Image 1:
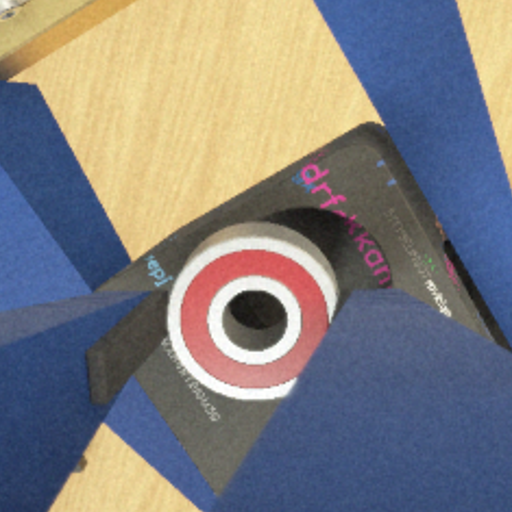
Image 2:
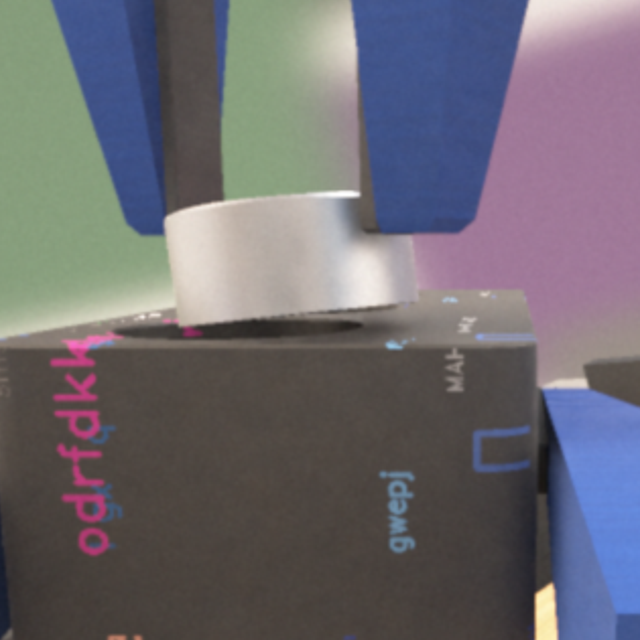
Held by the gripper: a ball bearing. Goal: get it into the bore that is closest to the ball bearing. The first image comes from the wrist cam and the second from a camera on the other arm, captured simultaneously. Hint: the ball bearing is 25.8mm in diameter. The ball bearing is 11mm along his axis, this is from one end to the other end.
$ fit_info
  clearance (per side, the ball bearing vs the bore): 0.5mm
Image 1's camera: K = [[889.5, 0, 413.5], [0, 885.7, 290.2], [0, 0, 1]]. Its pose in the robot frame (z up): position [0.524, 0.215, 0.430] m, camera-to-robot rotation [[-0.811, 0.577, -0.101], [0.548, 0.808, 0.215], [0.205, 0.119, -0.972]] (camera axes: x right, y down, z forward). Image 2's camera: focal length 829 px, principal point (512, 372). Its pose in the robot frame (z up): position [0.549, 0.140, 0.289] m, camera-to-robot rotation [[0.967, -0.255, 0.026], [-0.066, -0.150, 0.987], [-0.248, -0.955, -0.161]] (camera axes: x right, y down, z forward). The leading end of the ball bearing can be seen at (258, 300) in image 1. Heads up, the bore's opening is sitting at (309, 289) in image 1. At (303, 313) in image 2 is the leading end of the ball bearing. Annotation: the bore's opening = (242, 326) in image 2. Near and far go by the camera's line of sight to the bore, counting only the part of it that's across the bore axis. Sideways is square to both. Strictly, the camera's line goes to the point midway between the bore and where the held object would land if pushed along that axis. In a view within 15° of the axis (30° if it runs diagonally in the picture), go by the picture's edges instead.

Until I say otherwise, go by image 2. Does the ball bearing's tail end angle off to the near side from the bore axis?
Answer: no
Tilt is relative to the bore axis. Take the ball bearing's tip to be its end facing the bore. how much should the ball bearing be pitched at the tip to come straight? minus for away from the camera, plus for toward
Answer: -5°
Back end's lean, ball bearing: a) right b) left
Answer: b
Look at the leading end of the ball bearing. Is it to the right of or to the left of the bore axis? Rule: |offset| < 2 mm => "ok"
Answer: right
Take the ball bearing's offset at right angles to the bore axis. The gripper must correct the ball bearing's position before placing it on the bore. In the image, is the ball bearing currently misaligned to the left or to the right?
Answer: To the right
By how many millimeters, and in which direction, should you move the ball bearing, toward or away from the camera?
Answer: 5 mm away from the camera
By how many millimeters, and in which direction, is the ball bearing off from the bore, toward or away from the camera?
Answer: 5 mm toward the camera
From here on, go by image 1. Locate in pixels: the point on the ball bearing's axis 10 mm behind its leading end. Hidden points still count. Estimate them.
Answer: (255, 318)
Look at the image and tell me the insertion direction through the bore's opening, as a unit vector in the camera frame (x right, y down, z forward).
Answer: [0.00, -0.26, 0.97]
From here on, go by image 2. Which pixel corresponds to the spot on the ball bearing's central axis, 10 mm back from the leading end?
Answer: (291, 223)
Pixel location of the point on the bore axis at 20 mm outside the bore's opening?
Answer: (234, 147)
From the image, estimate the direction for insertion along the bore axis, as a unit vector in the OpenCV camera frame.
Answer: [0.00, 0.99, 0.15]
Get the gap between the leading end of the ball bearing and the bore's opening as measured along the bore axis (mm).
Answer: 2 mm
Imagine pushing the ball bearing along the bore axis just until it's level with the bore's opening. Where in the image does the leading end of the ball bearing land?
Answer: (303, 329)
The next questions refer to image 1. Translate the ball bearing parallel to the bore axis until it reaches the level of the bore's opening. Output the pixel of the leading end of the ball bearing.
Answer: (260, 297)
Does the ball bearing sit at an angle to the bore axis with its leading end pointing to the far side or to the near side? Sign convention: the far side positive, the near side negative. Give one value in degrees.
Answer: 3
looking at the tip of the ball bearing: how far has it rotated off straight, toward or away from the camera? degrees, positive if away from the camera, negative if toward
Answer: +3°
